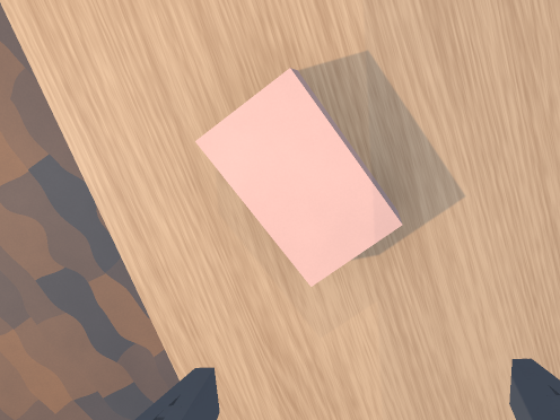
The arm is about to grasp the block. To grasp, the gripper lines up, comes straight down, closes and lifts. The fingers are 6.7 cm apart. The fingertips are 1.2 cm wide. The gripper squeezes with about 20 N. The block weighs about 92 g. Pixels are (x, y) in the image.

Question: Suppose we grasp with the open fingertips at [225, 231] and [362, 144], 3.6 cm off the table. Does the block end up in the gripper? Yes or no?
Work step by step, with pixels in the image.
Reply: Way in: clear.
Between the pads: nothing. They close 1.0 cm short of it.
Answer: No
